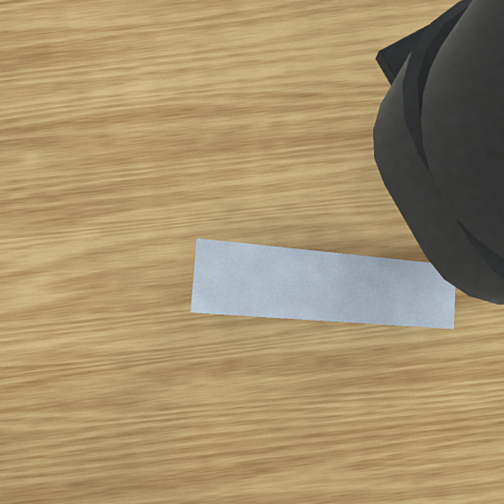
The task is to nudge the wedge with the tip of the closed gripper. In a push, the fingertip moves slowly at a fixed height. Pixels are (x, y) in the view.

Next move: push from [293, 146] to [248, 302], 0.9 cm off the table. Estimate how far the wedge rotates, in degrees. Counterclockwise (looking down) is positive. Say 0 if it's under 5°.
36

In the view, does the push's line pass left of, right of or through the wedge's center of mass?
Left of it
